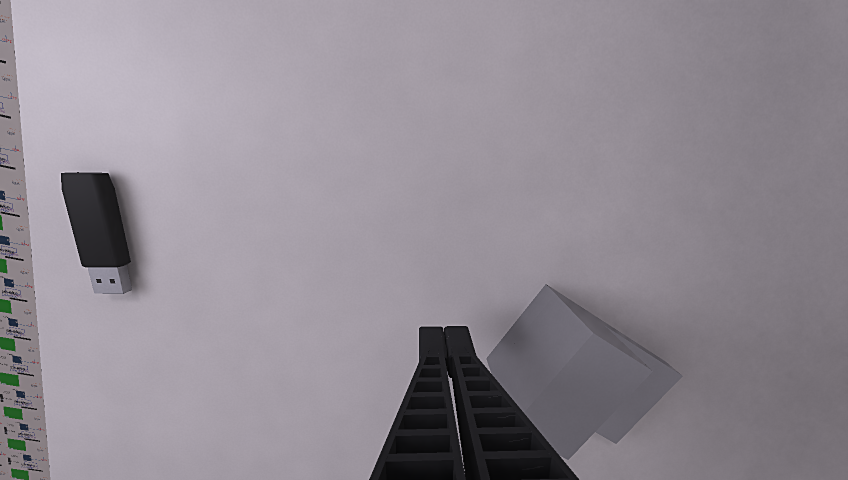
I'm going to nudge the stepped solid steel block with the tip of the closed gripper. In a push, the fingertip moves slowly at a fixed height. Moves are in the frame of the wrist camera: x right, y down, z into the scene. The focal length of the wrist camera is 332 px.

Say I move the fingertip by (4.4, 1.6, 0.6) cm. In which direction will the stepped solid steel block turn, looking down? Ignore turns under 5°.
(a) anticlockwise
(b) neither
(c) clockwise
b

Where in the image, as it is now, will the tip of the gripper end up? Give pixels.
(553, 372)

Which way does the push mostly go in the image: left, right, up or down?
right

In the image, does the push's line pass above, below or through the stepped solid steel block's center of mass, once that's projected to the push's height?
Through it

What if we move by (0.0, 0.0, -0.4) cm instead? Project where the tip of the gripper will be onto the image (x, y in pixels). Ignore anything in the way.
(444, 339)
